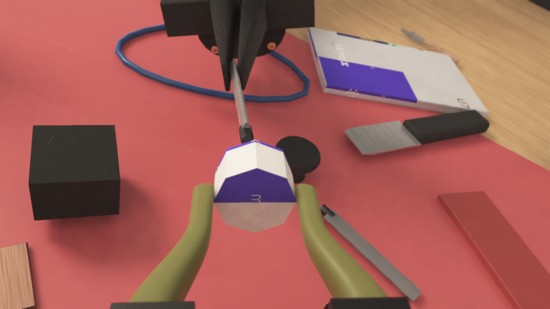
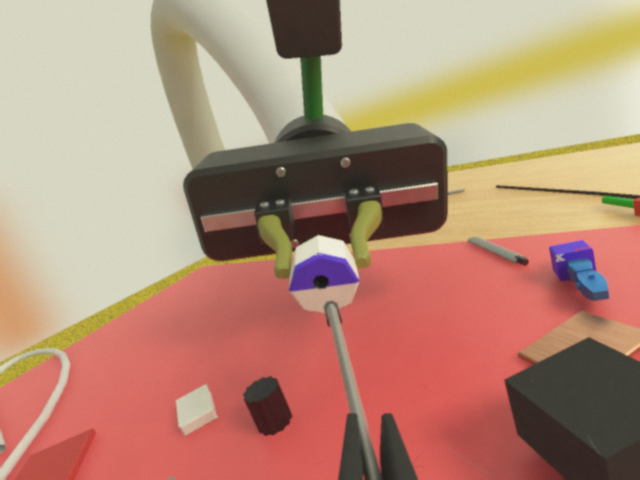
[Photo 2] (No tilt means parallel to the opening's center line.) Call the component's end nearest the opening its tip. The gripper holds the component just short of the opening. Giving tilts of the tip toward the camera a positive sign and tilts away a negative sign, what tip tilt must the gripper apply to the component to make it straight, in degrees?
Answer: +2°
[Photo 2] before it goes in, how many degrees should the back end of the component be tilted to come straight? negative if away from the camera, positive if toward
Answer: -2°
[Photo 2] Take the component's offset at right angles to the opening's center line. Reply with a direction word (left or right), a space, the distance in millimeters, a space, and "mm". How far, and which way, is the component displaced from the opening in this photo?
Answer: right 3 mm
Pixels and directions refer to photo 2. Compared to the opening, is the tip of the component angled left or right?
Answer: Left.
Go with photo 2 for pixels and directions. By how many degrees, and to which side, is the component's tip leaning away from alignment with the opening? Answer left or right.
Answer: 5 degrees, left
